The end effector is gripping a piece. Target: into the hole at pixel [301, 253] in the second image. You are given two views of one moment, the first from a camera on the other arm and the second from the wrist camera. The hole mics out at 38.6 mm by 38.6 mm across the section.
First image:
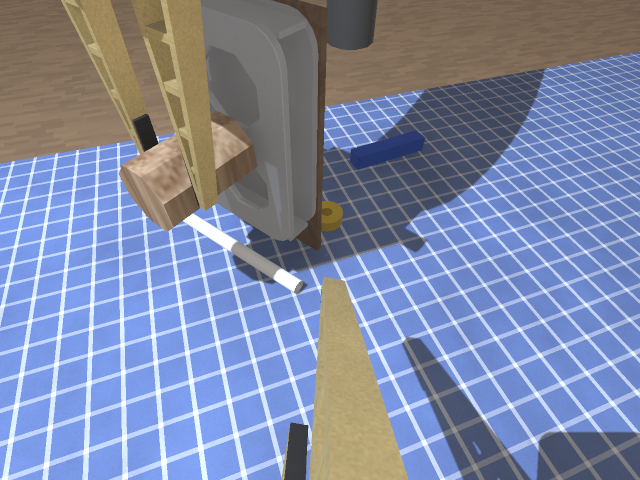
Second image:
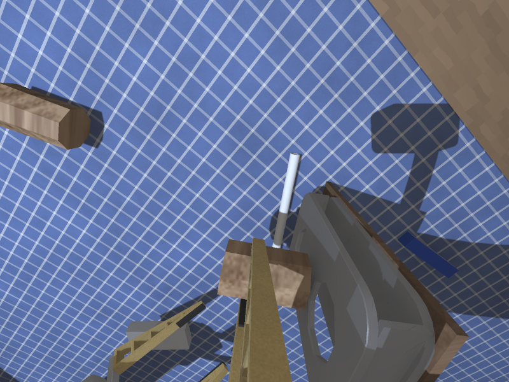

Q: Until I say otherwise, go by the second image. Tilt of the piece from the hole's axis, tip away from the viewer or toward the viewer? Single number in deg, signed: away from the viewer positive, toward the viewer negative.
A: -1.1
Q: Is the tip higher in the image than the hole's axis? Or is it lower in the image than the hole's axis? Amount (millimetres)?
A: 20 mm lower
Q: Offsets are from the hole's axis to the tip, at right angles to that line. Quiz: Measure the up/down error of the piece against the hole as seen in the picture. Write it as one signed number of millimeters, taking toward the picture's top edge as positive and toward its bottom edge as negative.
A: -20 mm
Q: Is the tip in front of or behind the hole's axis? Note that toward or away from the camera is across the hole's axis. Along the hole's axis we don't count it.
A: in front
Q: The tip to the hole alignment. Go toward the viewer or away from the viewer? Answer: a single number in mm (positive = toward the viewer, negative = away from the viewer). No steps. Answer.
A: -23
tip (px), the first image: (232, 143)
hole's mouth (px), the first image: (243, 182)
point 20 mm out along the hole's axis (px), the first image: (218, 199)
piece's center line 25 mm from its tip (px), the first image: (196, 167)
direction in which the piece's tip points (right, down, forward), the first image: [0.62, -0.59, 0.51]
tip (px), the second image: (302, 280)
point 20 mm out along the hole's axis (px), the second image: (277, 249)
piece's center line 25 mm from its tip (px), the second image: (267, 274)
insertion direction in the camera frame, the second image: [0.99, 0.15, 0.03]
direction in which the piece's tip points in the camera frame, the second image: [0.98, 0.18, 0.00]
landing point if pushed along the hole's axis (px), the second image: (308, 281)
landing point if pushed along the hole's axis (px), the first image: (237, 140)
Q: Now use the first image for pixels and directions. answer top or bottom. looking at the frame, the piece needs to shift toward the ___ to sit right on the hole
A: bottom
